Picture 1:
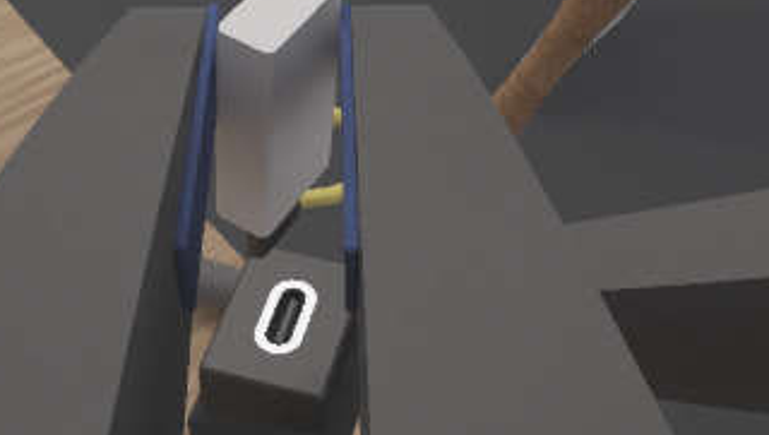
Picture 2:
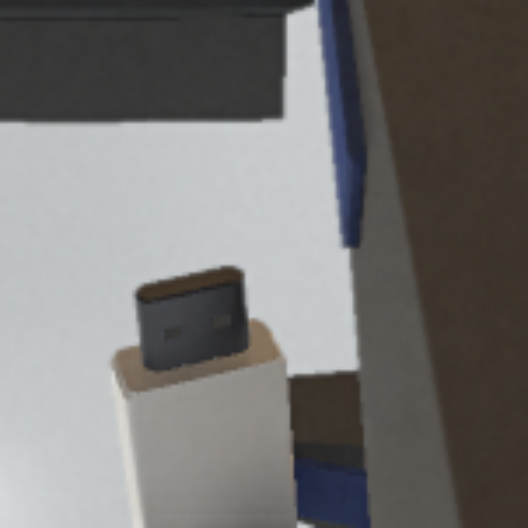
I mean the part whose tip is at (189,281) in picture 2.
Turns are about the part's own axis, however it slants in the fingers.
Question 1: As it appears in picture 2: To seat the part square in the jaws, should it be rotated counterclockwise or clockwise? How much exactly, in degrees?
Clockwise, 31°
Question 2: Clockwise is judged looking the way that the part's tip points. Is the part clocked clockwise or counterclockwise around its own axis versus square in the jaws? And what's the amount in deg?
Clockwise, 31°
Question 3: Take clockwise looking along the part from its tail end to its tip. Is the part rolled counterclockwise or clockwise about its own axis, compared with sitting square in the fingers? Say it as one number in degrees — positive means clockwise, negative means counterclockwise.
31
